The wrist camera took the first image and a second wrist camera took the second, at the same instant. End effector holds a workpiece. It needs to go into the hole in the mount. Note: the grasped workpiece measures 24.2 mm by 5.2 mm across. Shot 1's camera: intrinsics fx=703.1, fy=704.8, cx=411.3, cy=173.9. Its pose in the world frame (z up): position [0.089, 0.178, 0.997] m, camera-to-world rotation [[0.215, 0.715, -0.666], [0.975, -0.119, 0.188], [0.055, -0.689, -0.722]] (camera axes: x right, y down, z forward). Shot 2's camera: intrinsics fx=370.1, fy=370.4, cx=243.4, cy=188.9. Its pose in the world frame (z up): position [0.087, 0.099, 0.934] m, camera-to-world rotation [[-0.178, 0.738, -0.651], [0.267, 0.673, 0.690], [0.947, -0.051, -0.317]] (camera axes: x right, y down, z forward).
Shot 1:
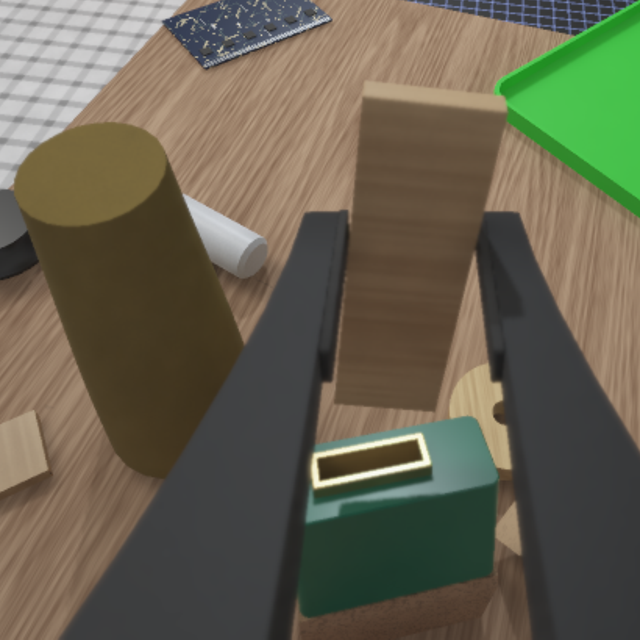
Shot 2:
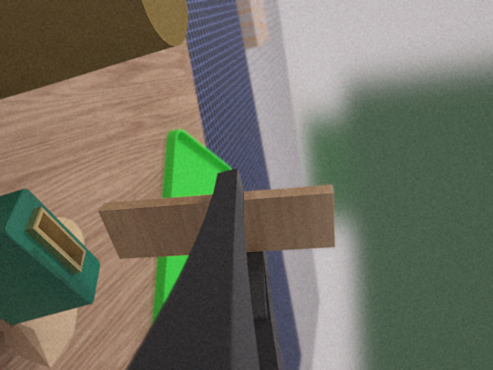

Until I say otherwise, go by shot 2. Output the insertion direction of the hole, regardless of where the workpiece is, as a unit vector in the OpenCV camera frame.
[-0.96, 0.28, 0.10]

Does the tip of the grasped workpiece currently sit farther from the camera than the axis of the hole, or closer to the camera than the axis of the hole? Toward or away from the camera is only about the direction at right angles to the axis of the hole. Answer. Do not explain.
Farther

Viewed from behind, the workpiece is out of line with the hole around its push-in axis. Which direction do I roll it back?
Counterclockwise

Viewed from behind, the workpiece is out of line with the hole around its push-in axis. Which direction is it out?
Clockwise

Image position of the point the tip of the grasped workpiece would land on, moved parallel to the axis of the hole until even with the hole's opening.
[71, 243]

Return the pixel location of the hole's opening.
[62, 240]

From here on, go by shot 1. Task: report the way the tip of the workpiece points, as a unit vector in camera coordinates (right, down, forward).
[-0.12, 0.78, 0.61]

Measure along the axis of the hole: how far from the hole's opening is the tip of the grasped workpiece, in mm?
17.5 mm

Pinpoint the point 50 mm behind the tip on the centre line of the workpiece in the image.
[410, 249]

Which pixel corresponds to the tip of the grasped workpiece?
[385, 399]

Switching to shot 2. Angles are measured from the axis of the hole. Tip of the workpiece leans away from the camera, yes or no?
Yes

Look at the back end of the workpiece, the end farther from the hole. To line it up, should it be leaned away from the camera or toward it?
Away

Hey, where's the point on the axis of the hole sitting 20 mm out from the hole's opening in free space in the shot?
[110, 226]

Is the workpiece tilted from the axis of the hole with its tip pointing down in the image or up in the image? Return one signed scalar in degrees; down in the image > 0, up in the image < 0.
-11

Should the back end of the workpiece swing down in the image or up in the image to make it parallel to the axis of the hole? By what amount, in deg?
Up, 11°

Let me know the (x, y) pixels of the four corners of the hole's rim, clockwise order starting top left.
[43, 212], [83, 251], [80, 266], [38, 227]

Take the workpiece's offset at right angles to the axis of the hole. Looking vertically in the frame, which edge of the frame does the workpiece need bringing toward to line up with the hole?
The top edge

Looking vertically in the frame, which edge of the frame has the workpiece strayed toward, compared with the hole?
The bottom edge

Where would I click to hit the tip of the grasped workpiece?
[111, 231]

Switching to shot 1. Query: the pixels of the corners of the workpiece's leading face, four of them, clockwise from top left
[336, 385], [434, 393], [435, 412], [333, 404]

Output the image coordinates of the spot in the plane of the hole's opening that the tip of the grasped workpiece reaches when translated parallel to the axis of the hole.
[387, 449]

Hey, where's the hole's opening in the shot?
[370, 459]

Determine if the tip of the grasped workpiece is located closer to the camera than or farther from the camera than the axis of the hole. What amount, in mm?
Farther, 2.6 mm

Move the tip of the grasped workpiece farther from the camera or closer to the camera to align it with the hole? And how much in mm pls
Closer, 2.6 mm
